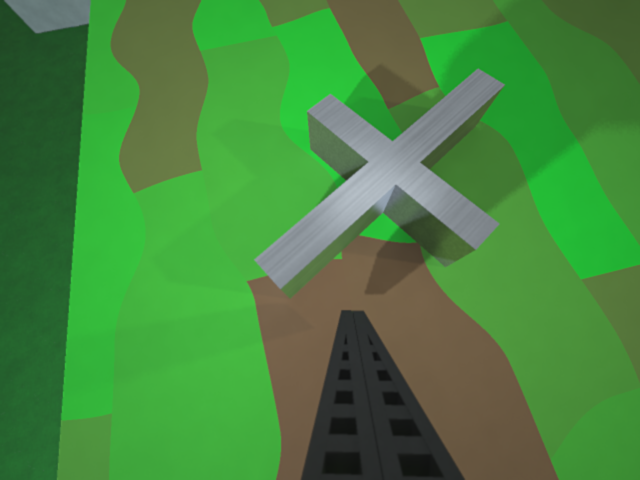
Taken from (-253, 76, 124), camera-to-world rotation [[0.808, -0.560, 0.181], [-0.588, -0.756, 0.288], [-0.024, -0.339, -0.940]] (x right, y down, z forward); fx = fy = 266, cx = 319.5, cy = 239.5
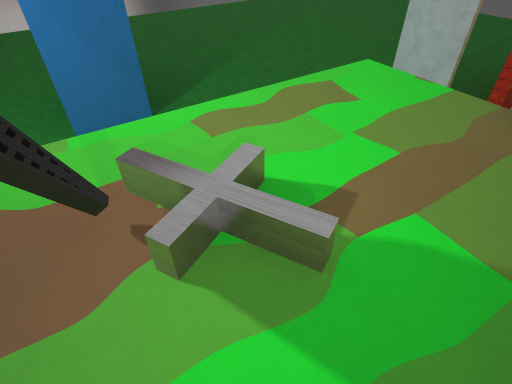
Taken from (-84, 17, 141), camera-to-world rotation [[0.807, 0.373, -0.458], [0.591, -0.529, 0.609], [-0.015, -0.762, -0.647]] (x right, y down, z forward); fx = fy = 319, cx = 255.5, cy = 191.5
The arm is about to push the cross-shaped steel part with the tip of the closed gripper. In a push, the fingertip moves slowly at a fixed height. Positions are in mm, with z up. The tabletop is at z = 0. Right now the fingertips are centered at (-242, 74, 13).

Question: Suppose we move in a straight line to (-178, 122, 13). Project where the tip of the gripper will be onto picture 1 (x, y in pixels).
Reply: (393, 161)

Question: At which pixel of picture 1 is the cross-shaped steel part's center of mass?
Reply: (387, 179)

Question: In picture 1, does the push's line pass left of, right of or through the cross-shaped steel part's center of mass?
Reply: Through it

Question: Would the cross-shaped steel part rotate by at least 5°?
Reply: No

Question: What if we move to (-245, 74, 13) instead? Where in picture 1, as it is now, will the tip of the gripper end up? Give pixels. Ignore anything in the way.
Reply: (345, 327)

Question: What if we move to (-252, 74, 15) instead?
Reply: (331, 338)

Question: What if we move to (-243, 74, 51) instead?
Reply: (362, 316)

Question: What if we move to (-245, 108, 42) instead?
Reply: (288, 236)

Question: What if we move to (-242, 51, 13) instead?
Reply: (390, 374)

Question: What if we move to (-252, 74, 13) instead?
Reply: (332, 337)
